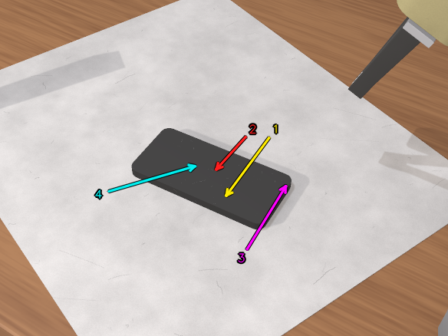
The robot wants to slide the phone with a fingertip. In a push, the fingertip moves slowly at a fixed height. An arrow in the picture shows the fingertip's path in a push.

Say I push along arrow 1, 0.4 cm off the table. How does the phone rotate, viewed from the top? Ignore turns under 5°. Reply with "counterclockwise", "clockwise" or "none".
clockwise

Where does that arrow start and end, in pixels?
From (269, 137) to (226, 195)
